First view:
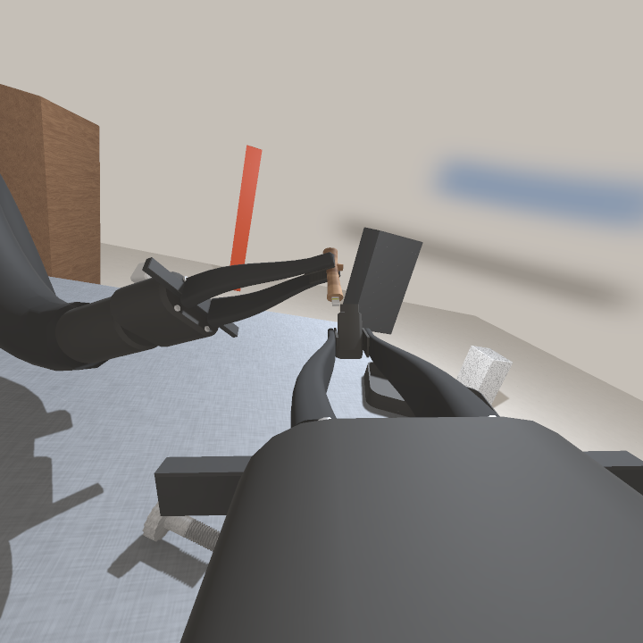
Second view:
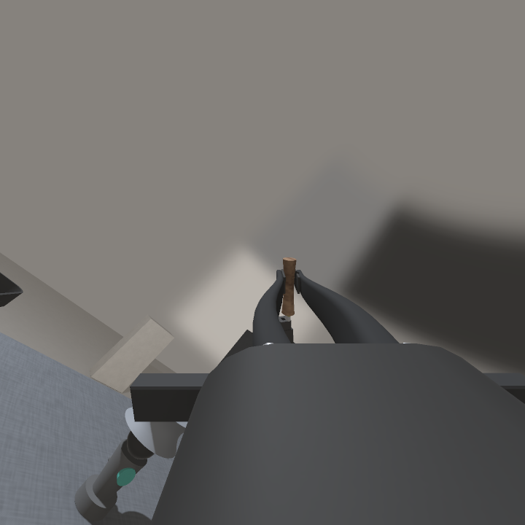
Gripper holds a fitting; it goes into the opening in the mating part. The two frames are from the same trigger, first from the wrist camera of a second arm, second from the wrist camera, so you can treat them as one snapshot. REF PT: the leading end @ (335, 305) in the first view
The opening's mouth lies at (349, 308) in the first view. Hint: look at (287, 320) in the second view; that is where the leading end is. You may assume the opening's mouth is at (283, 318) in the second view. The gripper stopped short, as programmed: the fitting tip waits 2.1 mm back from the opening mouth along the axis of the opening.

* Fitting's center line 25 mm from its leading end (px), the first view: (332, 277)
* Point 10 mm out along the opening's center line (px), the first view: (349, 296)
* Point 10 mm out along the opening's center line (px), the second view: (283, 307)
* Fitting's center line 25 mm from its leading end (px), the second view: (288, 290)
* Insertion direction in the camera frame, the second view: [0.03, 0.99, 0.15]
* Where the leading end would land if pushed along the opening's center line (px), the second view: (287, 322)
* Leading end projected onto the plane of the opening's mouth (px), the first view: (335, 308)
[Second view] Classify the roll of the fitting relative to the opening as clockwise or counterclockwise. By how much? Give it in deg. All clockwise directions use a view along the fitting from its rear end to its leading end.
Hard to tell from this view: somewhere between 24.0° clockwise and 16.0° counterclockwise. I'd look again from closer, or from another side.
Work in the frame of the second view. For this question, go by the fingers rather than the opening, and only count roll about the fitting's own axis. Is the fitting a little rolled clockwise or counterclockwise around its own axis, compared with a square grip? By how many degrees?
Can't tell exactly from this view: somewhere between 19.0° counterclockwise and 60.0° counterclockwise. I'd look again from closer, or from another side.
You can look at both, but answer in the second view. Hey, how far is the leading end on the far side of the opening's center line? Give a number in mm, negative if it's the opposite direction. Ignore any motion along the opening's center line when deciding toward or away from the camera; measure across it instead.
-8
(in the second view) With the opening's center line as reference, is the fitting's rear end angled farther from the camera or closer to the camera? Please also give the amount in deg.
5.4° closer
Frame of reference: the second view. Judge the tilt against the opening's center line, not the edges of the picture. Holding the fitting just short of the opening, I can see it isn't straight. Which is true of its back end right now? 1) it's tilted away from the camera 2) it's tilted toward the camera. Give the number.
2
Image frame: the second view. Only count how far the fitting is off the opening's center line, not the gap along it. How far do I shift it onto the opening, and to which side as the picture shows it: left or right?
4 mm to the left
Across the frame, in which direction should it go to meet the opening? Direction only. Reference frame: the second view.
left
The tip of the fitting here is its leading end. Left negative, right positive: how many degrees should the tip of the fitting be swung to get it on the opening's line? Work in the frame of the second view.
2.4°
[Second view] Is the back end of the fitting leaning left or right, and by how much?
Right, 2.4°
